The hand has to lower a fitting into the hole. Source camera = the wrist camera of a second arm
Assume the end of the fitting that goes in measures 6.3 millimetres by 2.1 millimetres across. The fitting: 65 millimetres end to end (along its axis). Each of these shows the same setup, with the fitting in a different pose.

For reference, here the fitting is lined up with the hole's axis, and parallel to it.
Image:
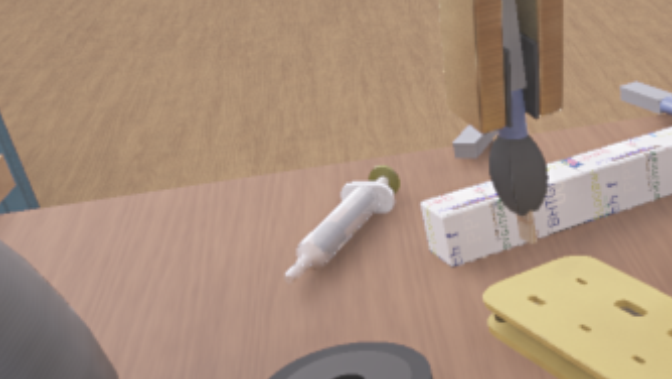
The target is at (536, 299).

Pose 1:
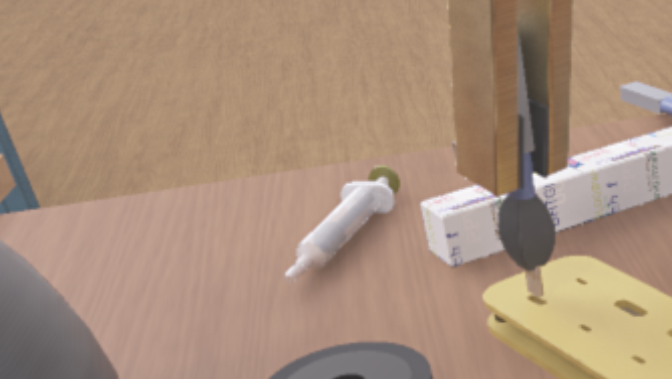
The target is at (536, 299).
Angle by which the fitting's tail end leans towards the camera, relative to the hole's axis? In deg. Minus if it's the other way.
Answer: 0
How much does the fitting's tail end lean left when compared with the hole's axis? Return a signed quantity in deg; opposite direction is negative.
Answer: 0

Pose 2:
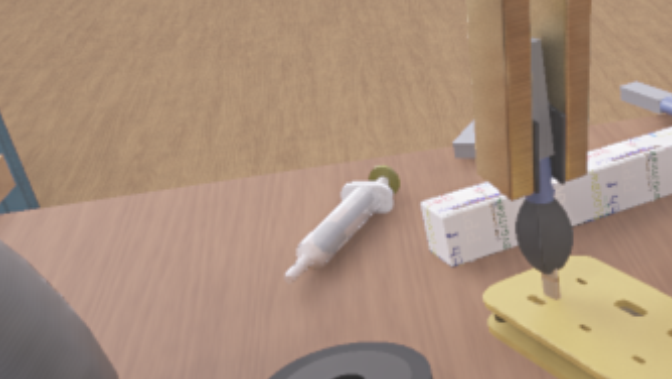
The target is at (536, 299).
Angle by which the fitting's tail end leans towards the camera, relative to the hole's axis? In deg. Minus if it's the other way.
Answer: 0
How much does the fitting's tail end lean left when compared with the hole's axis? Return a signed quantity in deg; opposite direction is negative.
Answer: 0

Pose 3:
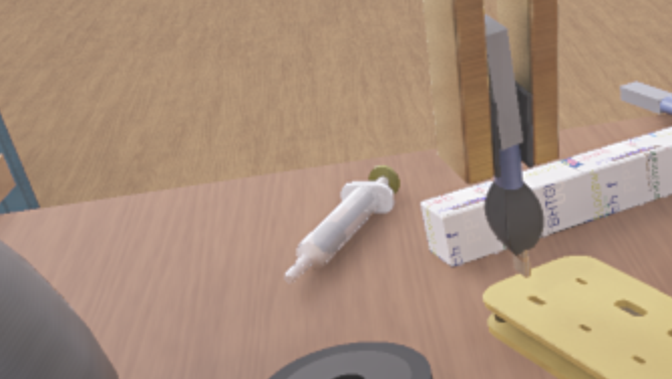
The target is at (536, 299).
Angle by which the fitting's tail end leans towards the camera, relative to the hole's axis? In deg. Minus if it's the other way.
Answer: +12

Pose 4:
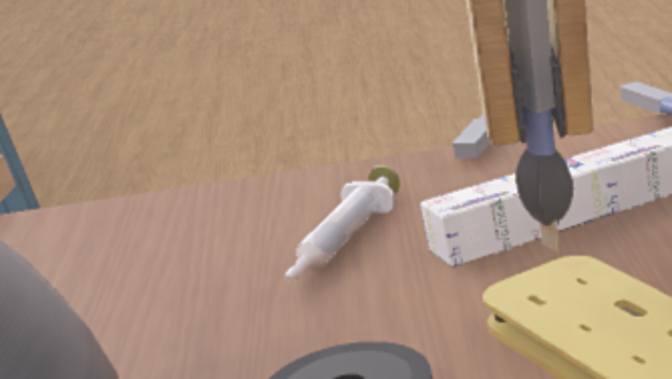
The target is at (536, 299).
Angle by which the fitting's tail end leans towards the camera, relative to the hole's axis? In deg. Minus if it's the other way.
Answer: +6
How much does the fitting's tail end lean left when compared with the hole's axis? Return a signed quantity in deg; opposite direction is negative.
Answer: -1

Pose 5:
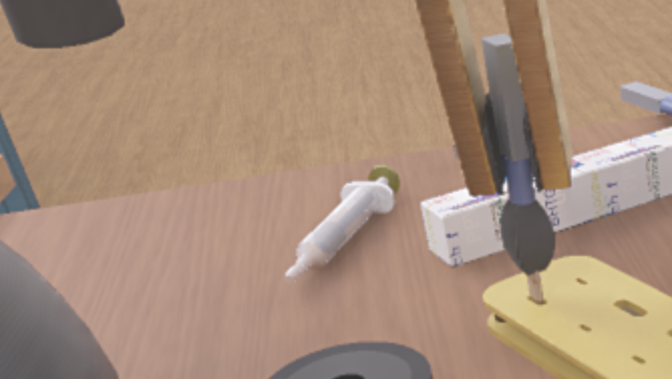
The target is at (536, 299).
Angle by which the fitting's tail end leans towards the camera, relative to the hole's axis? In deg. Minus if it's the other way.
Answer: 0
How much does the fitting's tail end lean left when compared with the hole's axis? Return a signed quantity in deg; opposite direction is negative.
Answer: 0

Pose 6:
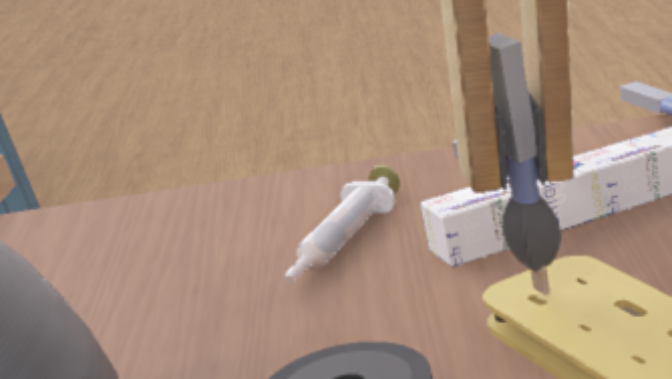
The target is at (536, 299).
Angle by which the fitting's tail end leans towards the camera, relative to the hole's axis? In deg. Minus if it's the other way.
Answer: +6
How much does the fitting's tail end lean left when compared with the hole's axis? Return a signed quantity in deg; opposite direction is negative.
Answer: +2

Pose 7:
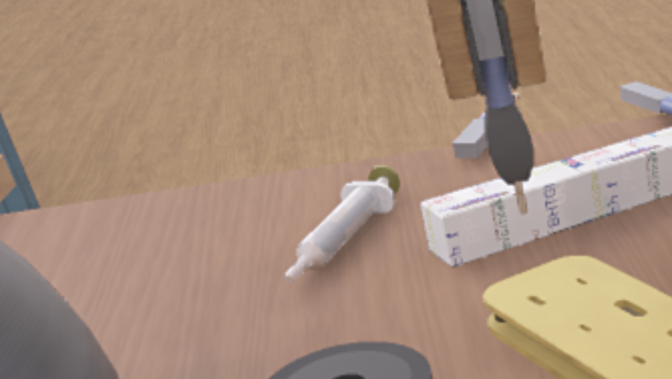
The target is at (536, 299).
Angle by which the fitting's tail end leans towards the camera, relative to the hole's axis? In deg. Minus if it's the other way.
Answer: -1
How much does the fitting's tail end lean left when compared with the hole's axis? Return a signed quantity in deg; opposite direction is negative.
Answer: +4
